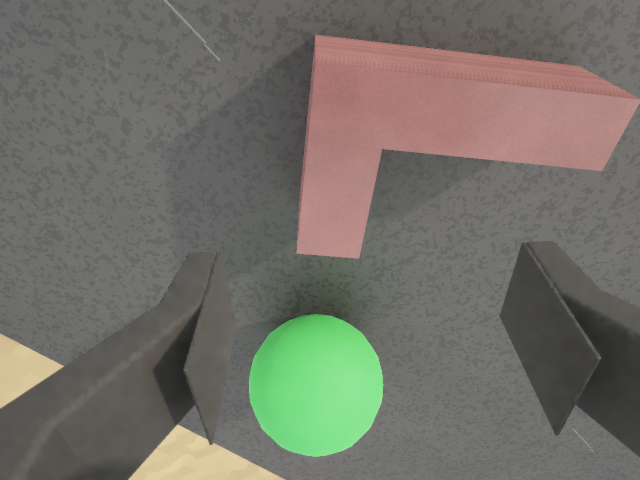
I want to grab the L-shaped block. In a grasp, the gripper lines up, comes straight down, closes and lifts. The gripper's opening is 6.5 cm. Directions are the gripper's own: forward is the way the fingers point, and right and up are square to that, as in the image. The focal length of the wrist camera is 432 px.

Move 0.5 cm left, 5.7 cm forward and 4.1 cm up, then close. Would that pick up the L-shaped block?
No.

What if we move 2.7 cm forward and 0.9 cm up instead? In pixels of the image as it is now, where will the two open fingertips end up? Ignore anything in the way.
[239, 198] and [480, 190]

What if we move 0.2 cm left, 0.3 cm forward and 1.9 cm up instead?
[207, 214] and [516, 204]

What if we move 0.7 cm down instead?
[233, 311] and [502, 303]

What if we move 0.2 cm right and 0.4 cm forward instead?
[239, 278] and [511, 269]

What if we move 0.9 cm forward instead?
[234, 266] and [496, 257]

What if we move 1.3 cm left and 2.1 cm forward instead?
[195, 237] and [434, 230]

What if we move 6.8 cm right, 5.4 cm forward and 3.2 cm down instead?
[444, 250] and [618, 244]

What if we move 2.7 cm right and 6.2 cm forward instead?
[334, 165] and [521, 159]
